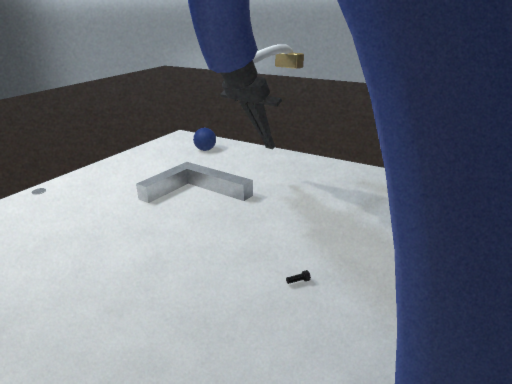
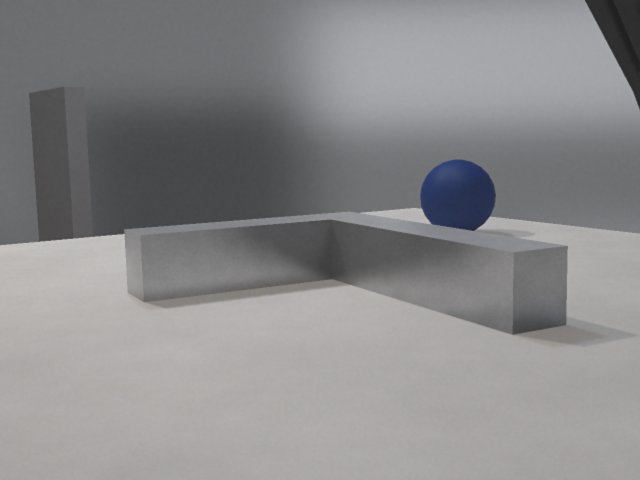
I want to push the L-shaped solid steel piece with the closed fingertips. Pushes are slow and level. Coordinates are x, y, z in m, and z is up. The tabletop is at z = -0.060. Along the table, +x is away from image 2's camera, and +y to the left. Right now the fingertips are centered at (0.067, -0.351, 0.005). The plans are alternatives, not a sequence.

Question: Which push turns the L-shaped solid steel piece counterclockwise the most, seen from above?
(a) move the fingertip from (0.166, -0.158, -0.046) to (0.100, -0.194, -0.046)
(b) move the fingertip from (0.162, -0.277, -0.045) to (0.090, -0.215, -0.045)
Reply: (a)
